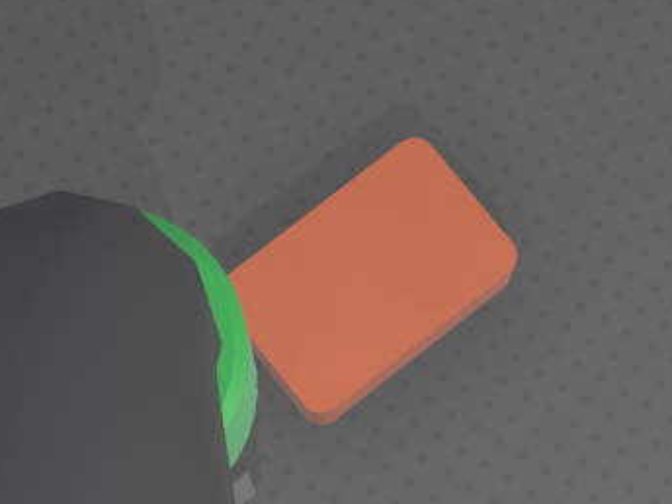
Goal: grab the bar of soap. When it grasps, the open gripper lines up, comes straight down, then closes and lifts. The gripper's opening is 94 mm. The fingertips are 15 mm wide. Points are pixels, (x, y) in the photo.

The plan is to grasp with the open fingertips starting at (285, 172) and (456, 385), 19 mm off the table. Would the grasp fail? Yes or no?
No
